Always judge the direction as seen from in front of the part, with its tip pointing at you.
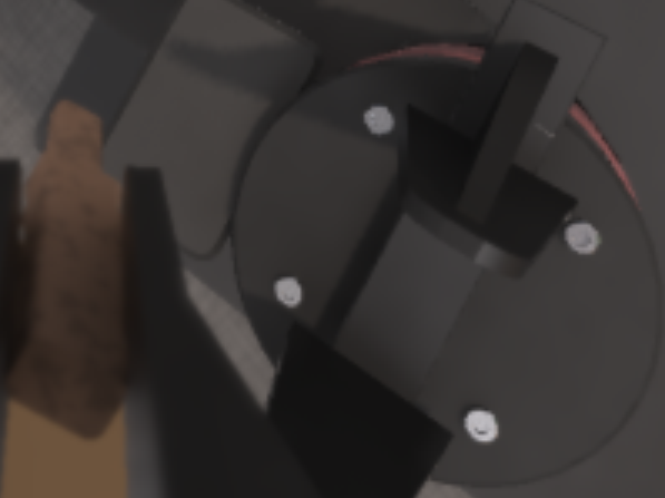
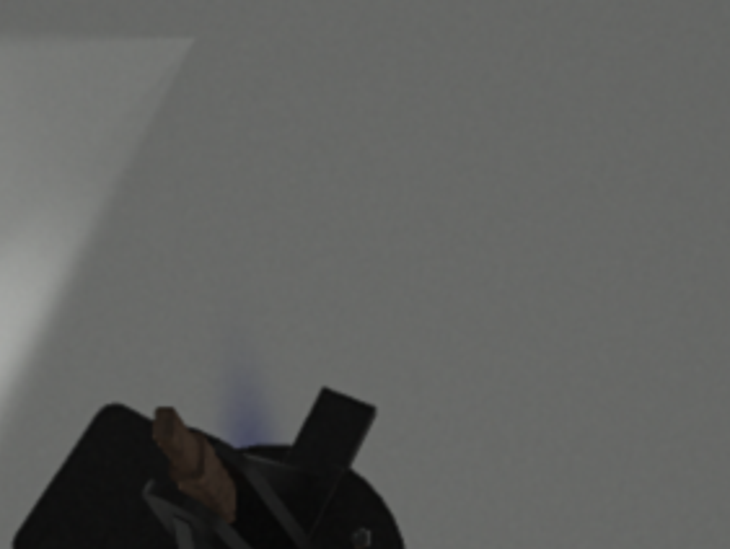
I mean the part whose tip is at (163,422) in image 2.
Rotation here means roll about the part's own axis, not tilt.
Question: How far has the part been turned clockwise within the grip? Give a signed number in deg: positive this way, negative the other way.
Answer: -27
